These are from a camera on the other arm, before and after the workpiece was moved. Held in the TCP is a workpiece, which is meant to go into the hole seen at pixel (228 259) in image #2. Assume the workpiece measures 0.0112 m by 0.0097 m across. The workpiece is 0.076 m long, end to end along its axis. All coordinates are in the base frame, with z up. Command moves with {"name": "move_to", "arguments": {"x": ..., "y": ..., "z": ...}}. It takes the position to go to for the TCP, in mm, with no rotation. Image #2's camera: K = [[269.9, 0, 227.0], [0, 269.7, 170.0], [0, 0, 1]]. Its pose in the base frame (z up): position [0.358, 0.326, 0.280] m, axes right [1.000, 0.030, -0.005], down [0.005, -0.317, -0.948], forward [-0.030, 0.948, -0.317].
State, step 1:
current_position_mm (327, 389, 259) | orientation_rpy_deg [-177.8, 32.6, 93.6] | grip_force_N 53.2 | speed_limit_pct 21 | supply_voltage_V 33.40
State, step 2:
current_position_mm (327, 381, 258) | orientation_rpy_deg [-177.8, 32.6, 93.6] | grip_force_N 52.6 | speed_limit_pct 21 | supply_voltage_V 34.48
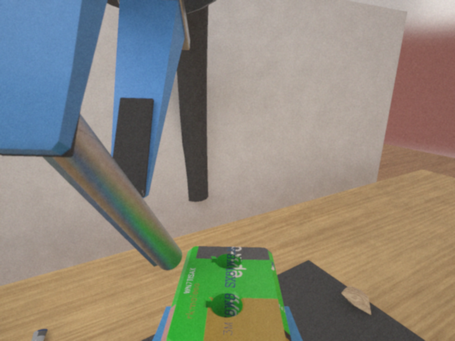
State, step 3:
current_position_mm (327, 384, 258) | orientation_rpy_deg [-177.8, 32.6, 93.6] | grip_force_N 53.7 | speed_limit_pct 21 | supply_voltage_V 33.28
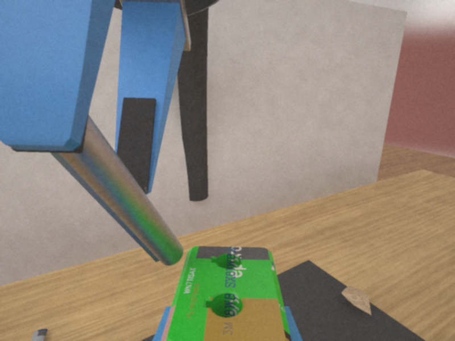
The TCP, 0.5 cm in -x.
{"name": "move_to", "arguments": {"x": 322, "y": 384, "z": 258}}

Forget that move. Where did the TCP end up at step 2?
(327, 381, 258)

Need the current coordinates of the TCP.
(327, 384, 258)

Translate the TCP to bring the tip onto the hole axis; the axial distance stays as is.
{"name": "move_to", "arguments": {"x": 349, "y": 385, "z": 258}}
